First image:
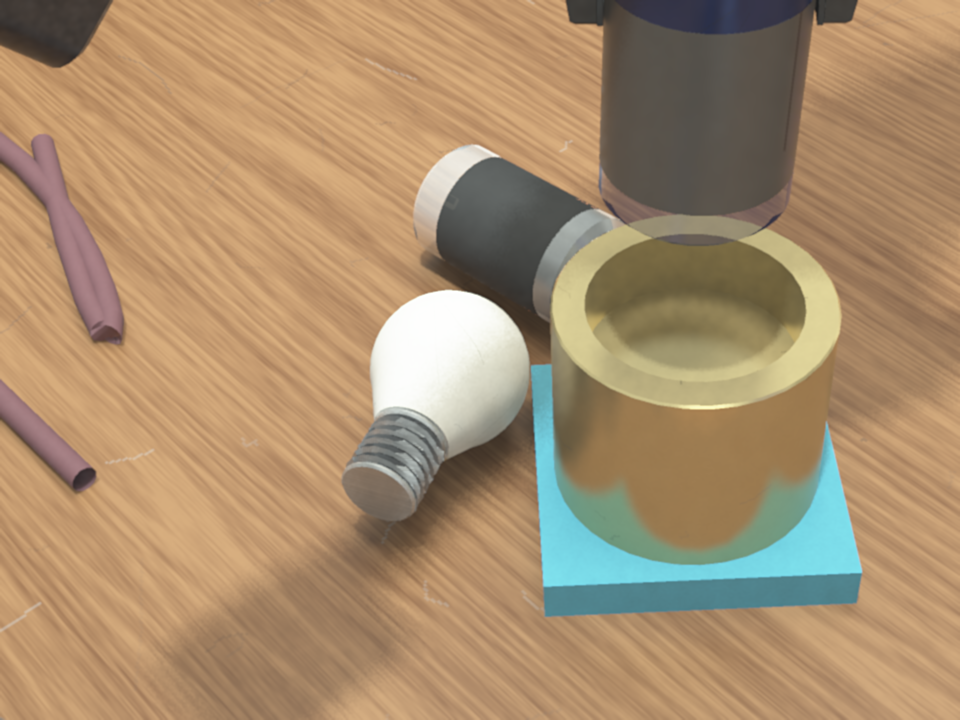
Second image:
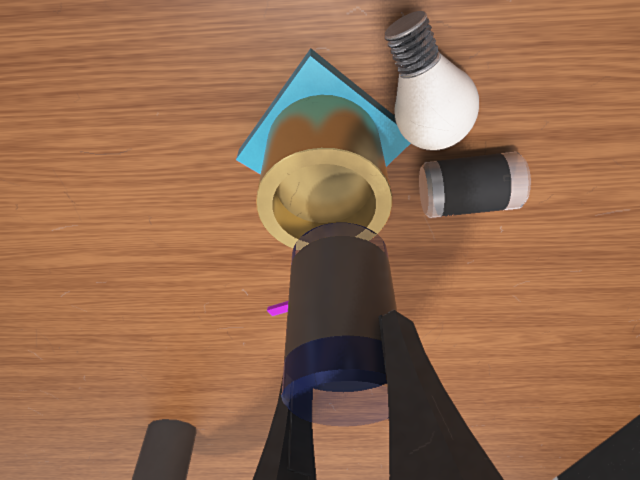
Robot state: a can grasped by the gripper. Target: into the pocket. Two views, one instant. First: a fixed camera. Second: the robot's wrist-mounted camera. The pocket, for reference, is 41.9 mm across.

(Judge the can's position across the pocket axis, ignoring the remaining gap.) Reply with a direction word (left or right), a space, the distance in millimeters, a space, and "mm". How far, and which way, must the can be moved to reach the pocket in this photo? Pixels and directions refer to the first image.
right 1.4 mm
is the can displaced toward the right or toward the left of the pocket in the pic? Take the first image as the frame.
toward the left
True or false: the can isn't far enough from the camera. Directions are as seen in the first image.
False
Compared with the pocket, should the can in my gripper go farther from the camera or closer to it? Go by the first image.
It should go closer to the camera.
